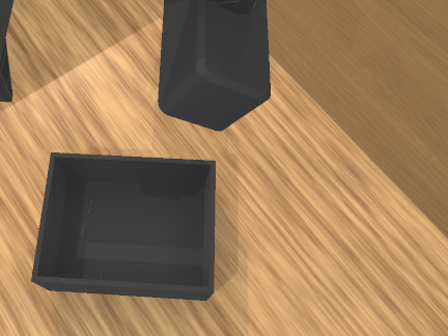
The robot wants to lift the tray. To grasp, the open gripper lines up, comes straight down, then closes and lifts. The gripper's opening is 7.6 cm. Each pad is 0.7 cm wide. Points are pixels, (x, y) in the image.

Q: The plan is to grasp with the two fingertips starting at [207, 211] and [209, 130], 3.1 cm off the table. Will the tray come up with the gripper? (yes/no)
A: no
